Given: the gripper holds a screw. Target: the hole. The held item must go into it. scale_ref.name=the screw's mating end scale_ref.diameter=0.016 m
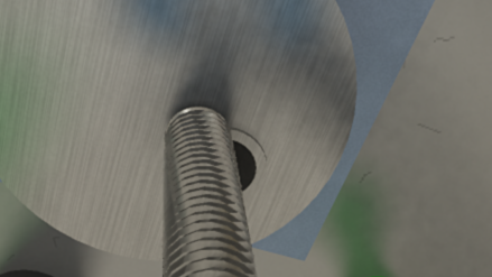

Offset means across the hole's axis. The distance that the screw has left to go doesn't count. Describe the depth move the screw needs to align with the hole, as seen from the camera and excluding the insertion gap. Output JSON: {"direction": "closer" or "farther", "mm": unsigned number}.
{"direction": "farther", "mm": 9}
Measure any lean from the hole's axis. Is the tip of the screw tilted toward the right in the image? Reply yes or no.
no
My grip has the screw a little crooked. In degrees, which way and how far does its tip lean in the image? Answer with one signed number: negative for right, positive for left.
4.3°
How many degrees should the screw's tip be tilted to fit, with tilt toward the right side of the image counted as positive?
4.3°
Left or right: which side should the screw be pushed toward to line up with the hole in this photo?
right
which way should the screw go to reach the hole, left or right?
right
